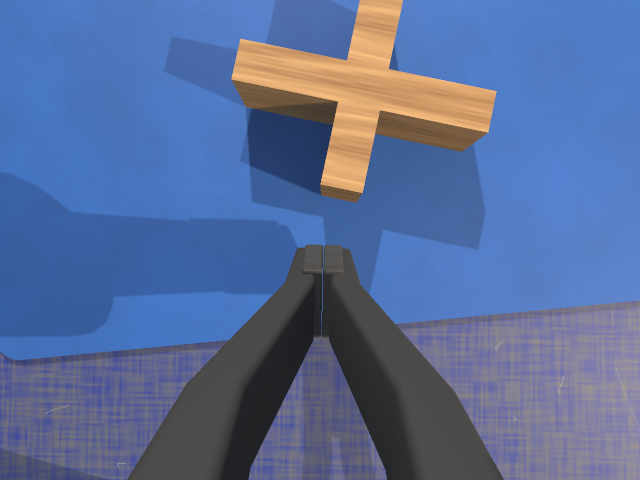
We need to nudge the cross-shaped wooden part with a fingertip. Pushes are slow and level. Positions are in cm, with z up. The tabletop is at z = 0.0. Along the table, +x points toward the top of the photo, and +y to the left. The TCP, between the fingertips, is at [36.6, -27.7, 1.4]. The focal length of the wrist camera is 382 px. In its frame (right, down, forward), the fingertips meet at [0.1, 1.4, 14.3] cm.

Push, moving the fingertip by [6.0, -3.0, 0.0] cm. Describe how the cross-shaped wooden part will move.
It slides, and turns counterclockwise by about 30° (seen from above).

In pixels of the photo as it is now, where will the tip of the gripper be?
[402, 118]
